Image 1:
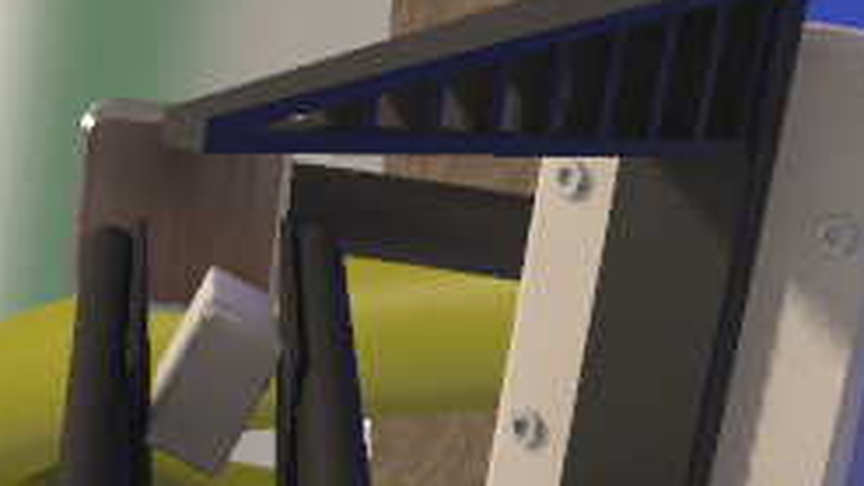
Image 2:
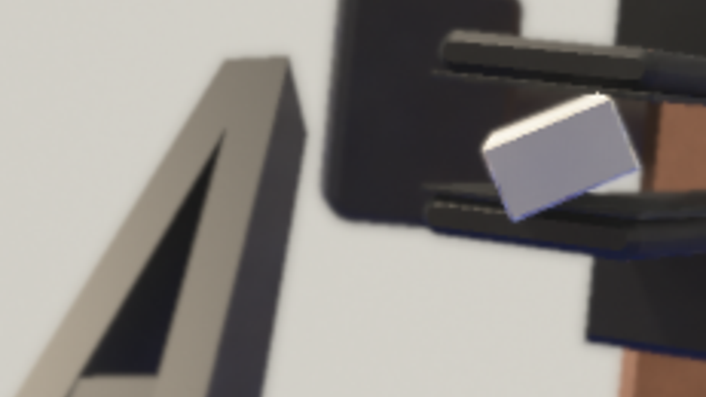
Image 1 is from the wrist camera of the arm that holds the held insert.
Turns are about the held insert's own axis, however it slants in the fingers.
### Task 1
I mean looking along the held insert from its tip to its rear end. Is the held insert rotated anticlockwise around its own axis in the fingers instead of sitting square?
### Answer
yes
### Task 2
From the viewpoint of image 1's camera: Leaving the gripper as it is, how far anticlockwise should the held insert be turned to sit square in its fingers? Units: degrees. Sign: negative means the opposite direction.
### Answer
28.1
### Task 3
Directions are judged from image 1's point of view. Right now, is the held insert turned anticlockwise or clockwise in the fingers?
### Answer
clockwise
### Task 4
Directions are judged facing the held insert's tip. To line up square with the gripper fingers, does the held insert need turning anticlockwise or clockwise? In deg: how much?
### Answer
clockwise, 28.1 degrees
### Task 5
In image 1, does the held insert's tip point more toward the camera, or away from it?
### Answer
away
